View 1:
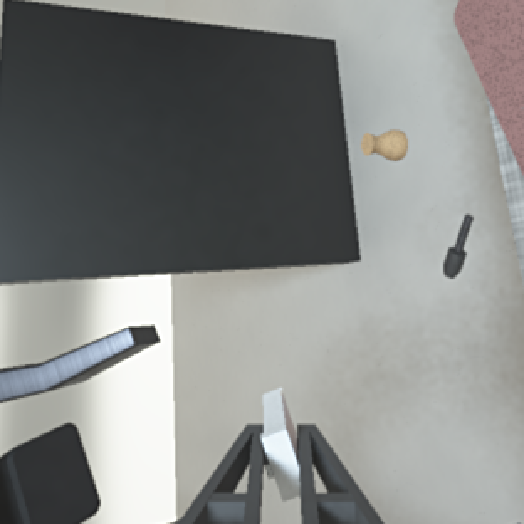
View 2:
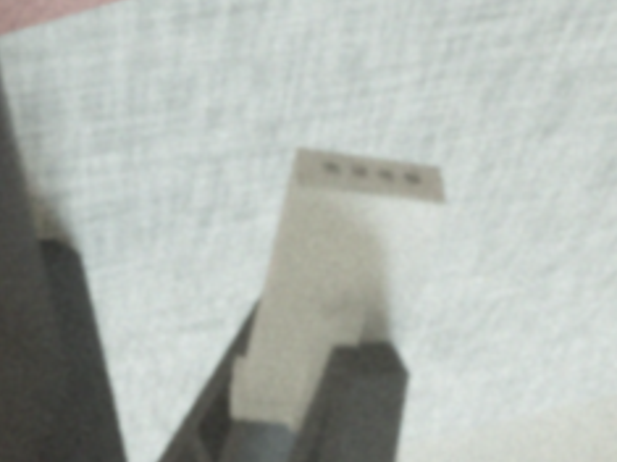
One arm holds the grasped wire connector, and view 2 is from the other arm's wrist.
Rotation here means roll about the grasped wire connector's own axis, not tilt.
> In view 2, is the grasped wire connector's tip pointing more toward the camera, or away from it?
toward
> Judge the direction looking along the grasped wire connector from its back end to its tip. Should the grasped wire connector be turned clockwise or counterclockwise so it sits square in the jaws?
clockwise
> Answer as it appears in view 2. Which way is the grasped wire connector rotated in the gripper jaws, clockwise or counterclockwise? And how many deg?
19.3° clockwise
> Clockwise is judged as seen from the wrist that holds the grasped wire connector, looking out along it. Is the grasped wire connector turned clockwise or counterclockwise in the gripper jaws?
counterclockwise
